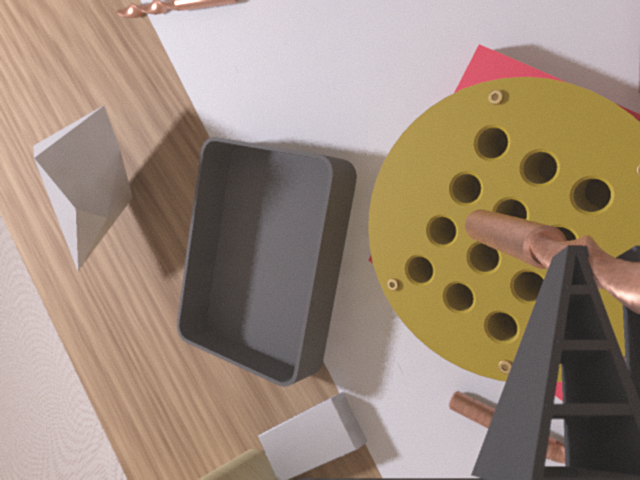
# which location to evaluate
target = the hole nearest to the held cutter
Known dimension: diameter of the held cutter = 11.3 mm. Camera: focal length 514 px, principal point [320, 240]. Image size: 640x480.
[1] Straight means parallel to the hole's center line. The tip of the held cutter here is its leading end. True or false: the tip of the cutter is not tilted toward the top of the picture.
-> False
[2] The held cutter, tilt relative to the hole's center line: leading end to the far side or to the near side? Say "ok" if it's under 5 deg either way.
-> far side
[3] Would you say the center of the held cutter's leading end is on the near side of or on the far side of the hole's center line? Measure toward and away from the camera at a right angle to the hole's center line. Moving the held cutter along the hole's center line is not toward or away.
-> near side
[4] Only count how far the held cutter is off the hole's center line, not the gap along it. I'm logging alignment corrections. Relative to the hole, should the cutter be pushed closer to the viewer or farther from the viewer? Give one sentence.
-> It should be pushed farther from the viewer.
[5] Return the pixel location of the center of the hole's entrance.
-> [510, 214]
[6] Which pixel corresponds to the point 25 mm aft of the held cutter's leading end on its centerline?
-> [504, 233]
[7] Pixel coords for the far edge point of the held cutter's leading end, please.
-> [468, 229]
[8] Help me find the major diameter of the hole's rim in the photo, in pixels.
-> 32 px
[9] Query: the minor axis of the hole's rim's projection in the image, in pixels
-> 31 px
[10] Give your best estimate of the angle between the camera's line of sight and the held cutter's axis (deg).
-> 18 deg
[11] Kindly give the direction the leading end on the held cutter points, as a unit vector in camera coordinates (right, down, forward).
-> [0.00, -0.14, 0.99]
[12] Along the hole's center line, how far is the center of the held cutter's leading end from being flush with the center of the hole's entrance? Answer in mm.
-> 46.9 mm
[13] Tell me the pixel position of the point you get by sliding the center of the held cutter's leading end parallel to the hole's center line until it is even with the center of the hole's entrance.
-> [514, 213]
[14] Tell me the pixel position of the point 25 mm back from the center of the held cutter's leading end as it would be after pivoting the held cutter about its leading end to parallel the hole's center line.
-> [454, 232]
